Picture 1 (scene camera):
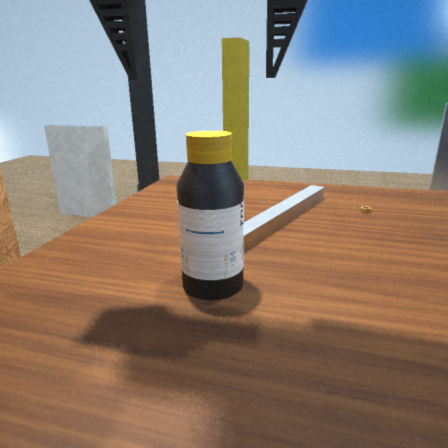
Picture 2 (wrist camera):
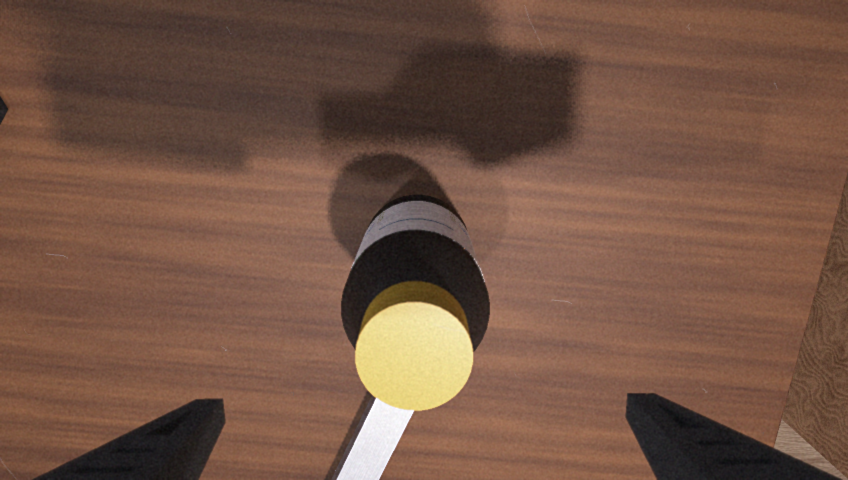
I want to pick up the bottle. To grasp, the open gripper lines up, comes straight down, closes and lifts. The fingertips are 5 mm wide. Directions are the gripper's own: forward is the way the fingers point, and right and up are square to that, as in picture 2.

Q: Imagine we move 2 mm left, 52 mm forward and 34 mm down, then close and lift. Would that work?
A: No

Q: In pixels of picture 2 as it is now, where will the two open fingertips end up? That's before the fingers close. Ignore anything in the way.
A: (288, 423) and (548, 420)
